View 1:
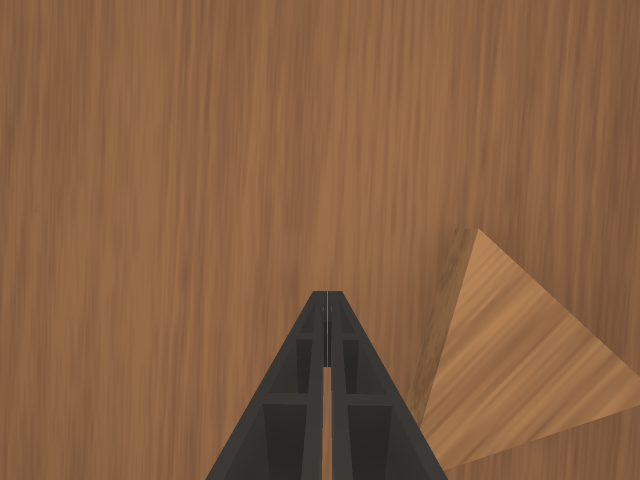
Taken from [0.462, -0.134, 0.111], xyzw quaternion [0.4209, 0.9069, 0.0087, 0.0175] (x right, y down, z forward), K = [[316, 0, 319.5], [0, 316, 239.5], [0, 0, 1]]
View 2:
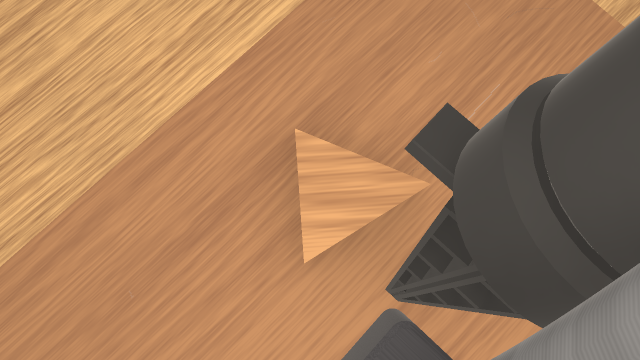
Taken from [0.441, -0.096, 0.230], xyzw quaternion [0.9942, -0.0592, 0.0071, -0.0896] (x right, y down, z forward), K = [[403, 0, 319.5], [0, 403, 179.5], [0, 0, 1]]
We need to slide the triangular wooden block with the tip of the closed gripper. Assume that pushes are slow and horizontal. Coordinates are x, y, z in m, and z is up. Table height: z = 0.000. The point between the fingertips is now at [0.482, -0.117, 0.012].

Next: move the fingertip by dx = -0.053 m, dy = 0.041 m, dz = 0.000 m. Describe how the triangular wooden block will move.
It slides, and turns clockwise by about 40° (seen from above).
